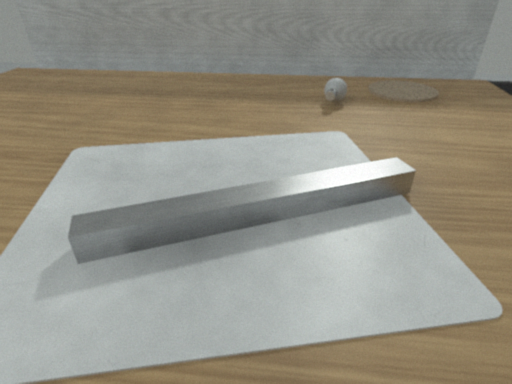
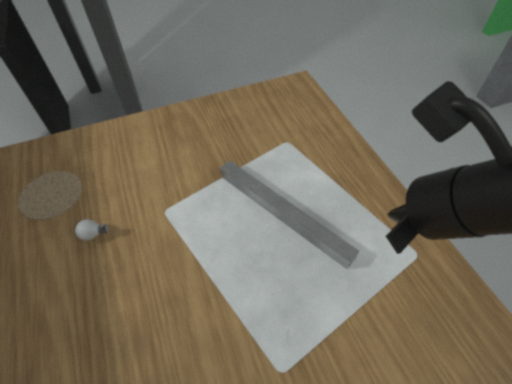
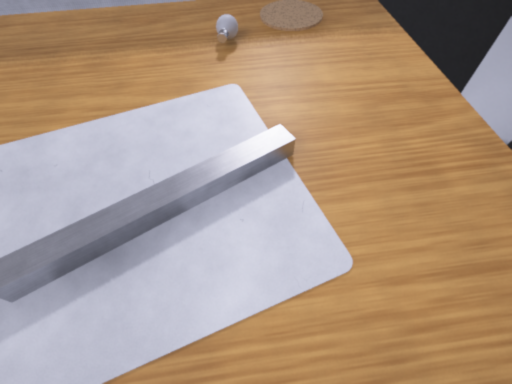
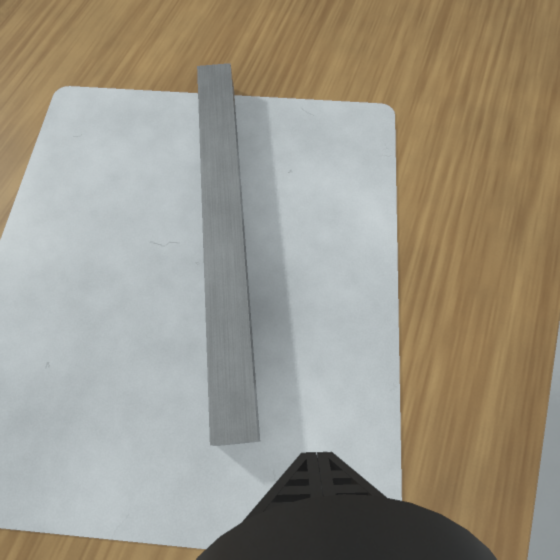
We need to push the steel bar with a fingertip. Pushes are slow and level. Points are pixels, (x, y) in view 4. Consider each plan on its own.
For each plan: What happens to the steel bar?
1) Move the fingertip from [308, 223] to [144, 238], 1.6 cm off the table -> It slides, and turns clockwise by about 30° (seen from above).
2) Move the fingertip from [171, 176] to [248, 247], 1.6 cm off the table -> It slides along with almost no turn.
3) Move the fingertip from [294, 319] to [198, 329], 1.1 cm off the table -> It slides, and turns clockwise by about 15° (seen from above).
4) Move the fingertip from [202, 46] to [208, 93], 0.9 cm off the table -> It slides along with almost no turn.
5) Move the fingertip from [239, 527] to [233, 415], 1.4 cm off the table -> It slides along with almost no turn.
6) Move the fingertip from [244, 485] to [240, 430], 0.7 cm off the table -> It slides along with almost no turn.
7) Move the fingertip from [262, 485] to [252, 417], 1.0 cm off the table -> It slides along with almost no turn.
